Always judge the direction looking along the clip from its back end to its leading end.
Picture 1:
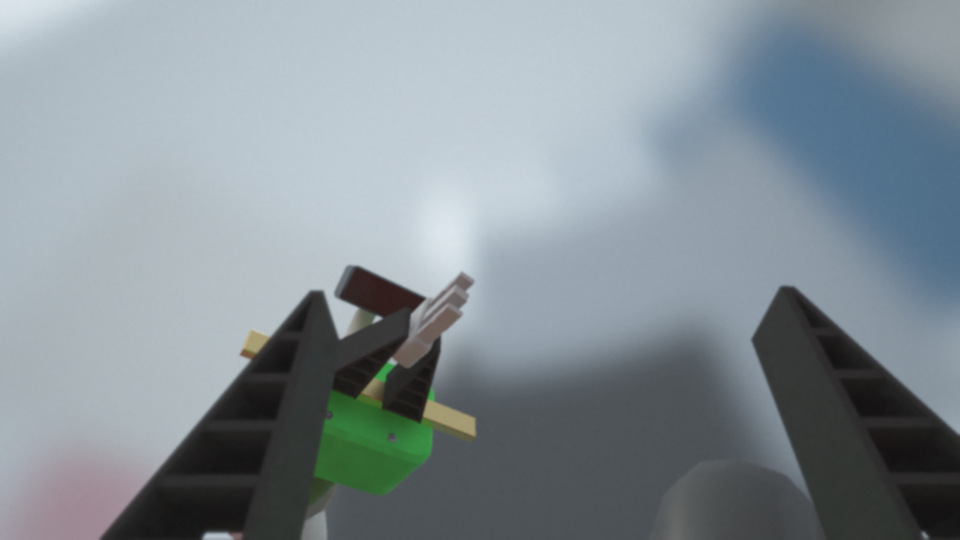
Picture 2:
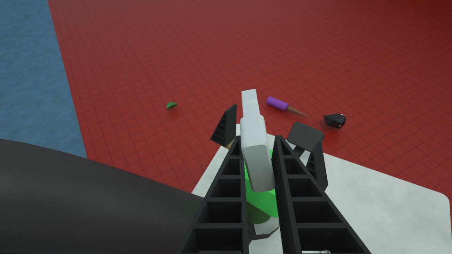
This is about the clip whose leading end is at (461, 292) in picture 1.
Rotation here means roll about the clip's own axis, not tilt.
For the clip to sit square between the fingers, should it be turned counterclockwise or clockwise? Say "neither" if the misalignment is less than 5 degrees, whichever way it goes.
clockwise
